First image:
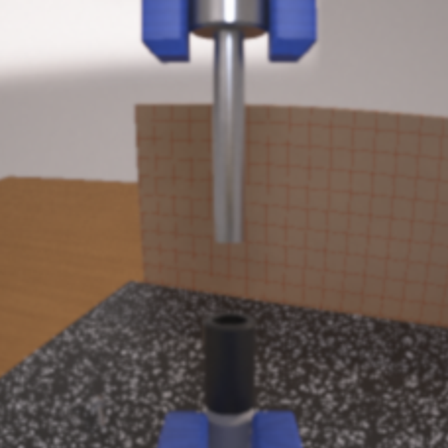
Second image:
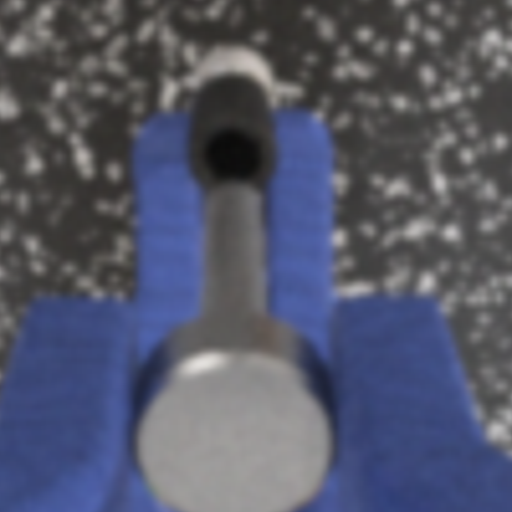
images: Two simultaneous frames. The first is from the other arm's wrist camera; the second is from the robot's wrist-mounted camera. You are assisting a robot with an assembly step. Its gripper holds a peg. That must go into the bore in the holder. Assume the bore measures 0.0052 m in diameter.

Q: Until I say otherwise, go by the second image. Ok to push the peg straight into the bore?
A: Yes. It's lined up and straight, so guide it straight in.
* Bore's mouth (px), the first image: [229, 319]
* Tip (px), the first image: [229, 240]
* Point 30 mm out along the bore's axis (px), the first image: [229, 110]
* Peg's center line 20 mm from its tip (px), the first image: [229, 98]
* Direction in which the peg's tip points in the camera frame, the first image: [0.00, 0.98, 0.22]
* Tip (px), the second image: [232, 208]
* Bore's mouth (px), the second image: [232, 158]
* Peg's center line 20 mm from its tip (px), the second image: [233, 322]
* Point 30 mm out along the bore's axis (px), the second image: [233, 310]
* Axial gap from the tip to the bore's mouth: 12 mm
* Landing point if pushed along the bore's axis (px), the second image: [232, 158]
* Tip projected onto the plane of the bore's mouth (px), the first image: [229, 319]
